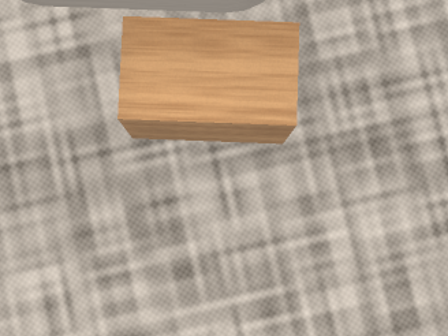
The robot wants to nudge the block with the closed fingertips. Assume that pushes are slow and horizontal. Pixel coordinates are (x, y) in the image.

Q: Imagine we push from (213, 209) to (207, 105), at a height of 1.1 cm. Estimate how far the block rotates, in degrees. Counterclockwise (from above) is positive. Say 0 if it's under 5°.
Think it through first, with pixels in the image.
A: In the image, it goes mostly up.
The center of mass is at (209, 85). Projected to the push's height, it's at (209, 91).
The push's line passes through the center of mass.
Pushing up, through the center of mass, slides it with almost no turn.
Answer: 0
